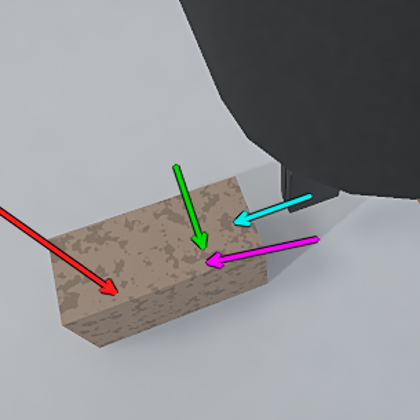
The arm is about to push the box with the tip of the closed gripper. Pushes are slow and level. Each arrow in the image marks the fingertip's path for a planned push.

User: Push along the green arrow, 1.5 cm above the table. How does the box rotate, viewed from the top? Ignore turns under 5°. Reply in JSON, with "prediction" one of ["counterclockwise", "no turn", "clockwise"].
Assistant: {"prediction": "clockwise"}
